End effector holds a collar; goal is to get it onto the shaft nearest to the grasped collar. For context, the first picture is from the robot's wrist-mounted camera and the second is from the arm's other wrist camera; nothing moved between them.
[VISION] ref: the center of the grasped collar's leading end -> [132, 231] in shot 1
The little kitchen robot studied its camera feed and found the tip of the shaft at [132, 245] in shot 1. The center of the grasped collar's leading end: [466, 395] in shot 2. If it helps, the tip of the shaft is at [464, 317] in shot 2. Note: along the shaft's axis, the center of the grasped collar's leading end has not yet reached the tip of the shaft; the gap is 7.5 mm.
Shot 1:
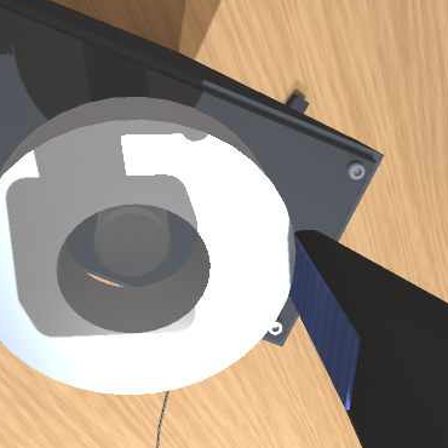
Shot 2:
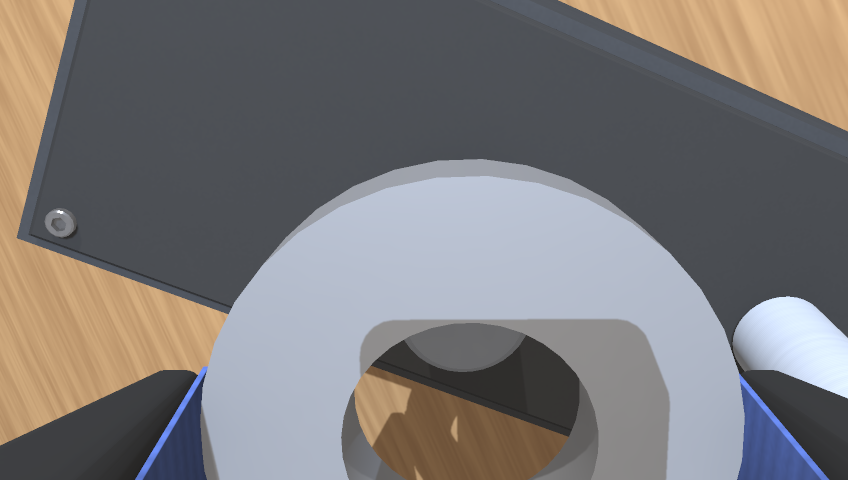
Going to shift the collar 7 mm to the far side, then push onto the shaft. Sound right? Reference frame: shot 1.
No. Tilt the collar's rear end 8° to the near side, pivoting on its leading end. Then make that move, and guide it straight on.

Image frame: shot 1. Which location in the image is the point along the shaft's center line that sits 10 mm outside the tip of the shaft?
[132, 269]

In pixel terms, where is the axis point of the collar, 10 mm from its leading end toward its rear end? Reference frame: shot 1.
[133, 262]

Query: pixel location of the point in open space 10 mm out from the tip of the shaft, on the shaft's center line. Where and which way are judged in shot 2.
[468, 355]

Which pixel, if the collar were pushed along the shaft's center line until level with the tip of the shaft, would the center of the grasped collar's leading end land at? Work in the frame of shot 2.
[463, 364]

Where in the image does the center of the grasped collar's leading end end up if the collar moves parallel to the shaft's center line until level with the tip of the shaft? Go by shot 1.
[132, 216]

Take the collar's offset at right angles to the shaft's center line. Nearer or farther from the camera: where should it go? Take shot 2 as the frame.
nearer

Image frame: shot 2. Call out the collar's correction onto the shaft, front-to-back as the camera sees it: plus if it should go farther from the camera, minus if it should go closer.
-7 mm
